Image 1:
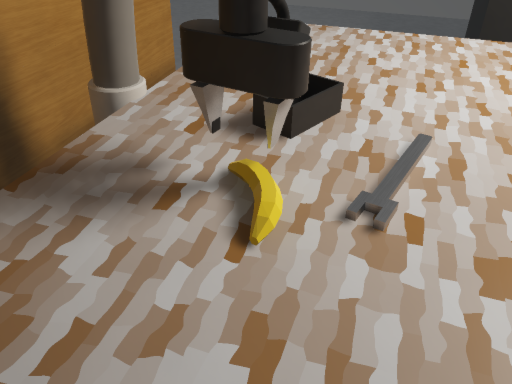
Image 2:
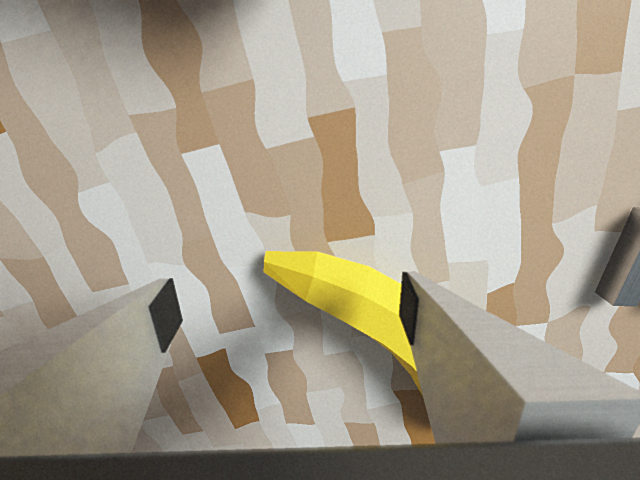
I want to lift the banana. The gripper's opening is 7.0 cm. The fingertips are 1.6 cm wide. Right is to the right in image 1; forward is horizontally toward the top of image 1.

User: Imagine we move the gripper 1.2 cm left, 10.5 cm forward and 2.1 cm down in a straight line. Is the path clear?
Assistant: Yes
